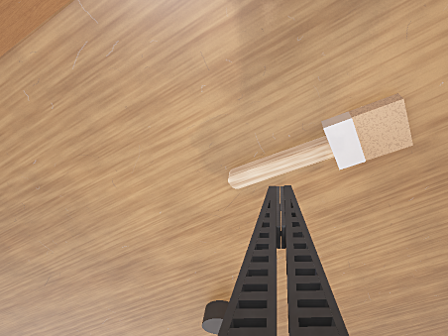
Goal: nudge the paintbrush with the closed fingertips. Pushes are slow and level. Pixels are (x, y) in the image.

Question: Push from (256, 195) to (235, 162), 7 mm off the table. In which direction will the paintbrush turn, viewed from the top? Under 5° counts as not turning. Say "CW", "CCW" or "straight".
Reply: CW
